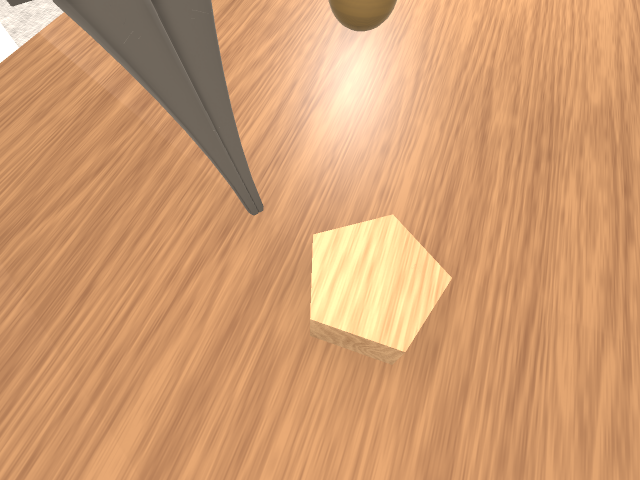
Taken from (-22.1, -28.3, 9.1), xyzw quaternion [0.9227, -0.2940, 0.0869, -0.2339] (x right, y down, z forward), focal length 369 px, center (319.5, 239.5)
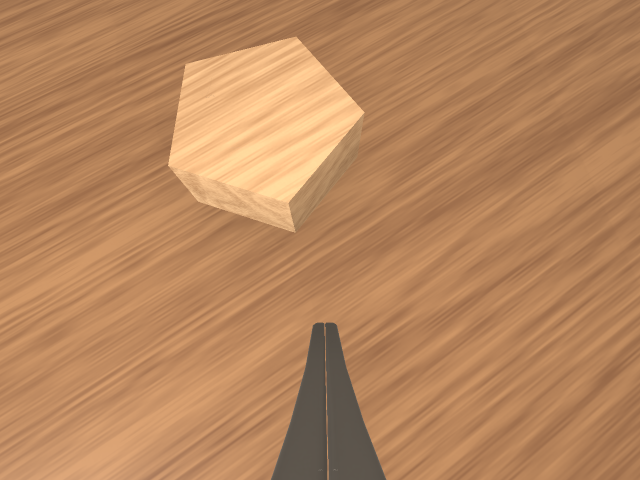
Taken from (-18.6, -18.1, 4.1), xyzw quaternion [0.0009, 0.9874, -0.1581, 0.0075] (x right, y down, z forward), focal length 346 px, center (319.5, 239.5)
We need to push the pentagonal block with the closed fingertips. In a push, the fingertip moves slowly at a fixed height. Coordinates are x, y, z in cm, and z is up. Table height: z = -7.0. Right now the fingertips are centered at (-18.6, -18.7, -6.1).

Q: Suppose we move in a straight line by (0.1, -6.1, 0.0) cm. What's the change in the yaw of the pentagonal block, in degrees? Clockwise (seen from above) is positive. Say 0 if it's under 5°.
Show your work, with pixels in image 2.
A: The push goes from (324, 330) to (320, 147).
In image 2, it goes mostly up.
The center of mass is at (267, 136). Projected to the push's height, it's at (268, 142).
The push's line passes right of the center of mass.
Pushing up, right of the center of mass, turns it counterclockwise.
Answer: -21
